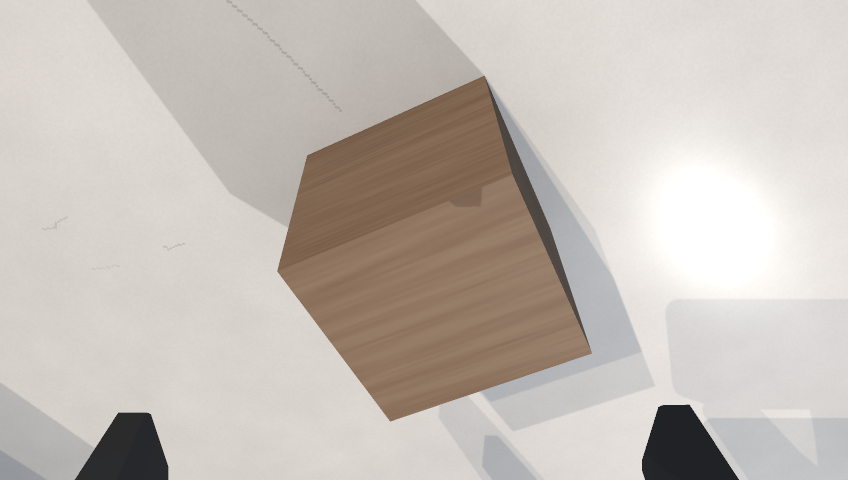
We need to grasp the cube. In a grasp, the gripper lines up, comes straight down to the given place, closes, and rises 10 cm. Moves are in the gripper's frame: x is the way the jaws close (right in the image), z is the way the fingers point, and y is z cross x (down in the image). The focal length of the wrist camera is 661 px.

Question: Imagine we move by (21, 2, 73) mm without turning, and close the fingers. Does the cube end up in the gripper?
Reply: No.

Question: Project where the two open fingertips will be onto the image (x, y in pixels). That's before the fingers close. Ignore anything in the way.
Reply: (327, 216) and (642, 214)
